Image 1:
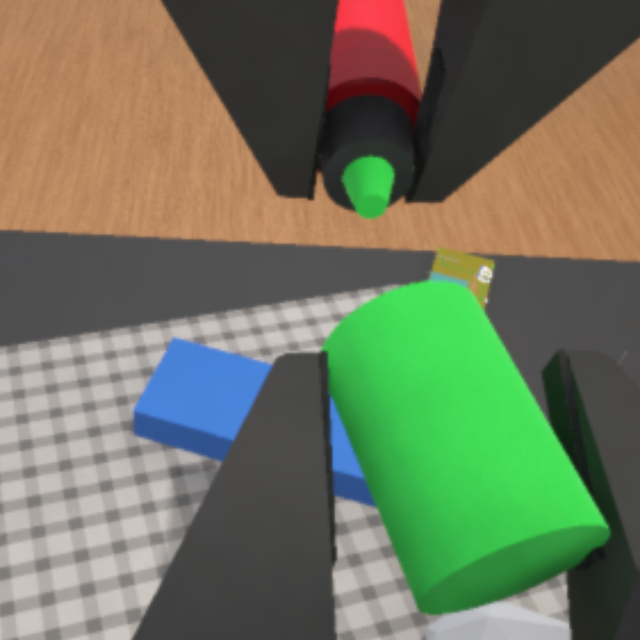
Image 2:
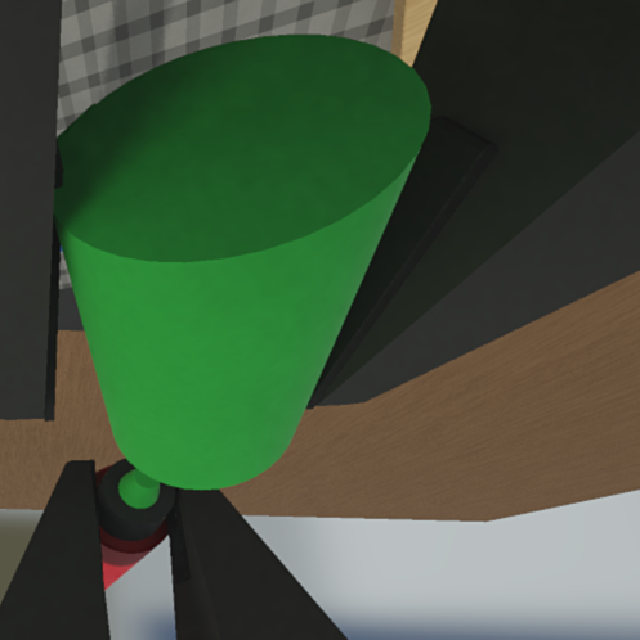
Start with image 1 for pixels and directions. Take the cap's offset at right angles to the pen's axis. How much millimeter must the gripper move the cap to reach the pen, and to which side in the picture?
1 mm to the left
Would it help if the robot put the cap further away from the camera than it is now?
Yes
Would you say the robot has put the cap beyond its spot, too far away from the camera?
No
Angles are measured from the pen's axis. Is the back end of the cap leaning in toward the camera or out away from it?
away
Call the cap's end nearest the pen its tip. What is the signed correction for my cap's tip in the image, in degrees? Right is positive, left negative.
16°
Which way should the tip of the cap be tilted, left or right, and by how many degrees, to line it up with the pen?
Right, 16 degrees
